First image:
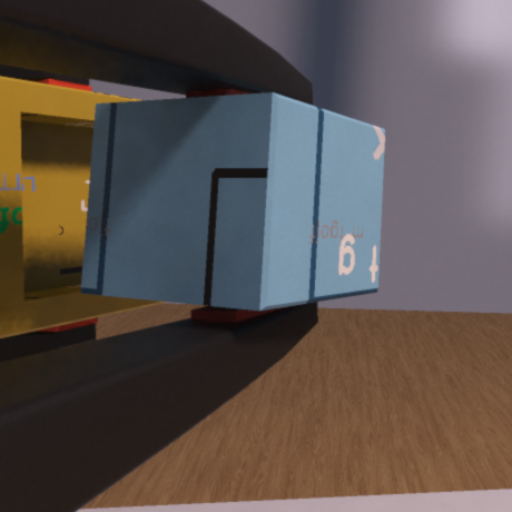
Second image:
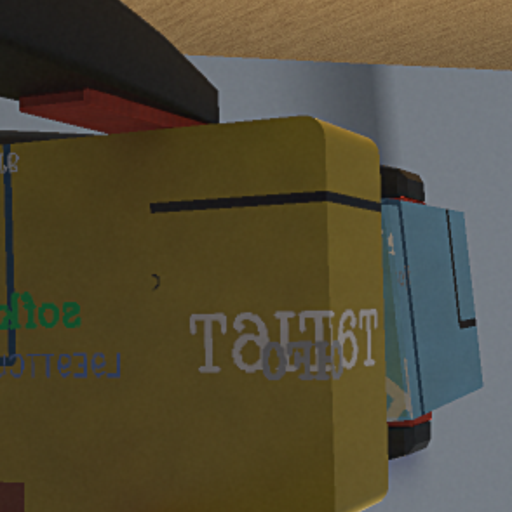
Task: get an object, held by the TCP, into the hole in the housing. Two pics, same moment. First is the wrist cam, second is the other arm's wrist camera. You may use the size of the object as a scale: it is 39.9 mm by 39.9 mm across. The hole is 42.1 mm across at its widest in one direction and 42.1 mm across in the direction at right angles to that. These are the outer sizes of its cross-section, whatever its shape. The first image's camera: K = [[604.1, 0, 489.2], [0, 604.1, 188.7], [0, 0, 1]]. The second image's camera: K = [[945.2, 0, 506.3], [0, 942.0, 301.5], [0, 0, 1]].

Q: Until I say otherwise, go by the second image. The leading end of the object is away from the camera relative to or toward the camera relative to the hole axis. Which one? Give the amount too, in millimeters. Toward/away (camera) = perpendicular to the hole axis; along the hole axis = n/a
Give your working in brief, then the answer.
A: Leading end at x=296, y=320, hole at x=241, y=322
Gap along the axis ≈ 21.1 mm
Pushed straight in, it lands at x=229, y=323
Its miss has a component of 12.0 px away from the camera
Scale that way ≈ 5.41 px/mm
Offset = 12.0 / 5.41 = 2.2 mm
Final answer: away, 2.2 mm
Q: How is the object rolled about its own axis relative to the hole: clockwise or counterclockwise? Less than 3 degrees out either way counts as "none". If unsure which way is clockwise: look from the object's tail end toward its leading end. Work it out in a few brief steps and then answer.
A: Across its leading end, its midline runs from x=284, y=216 to x=308, y=424
Matched to the hole, that would run from x=292, y=215 to x=301, y=424
So it's rolled about 4° clockwise
Final answer: clockwise
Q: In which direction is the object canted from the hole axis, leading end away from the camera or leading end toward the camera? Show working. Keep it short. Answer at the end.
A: Leading end at x=296, y=320
30 mm back along its center line: x=361, y=312
If it were straight, that would be at x=368, y=317
The difference has a component of 6.6 px away from the camera
At about 4.27 px/mm, that's 6.6 / 4.27 = 1.5 mm
Its tail end leans asin(1.5 / 30) = 3° that way, so its leading end points toward the camera
Final answer: toward
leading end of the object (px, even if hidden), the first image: x=166, y=202
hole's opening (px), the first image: x=108, y=204
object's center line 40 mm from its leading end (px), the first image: x=303, y=205
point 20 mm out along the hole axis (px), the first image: x=170, y=202
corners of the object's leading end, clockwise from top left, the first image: x=96, y=108, x=231, y=136, x=222, y=277, x=82, y=288
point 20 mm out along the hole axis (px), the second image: x=304, y=320
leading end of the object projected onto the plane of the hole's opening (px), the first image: x=100, y=204
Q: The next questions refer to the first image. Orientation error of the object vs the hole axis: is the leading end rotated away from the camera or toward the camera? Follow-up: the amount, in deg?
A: away, 3 degrees
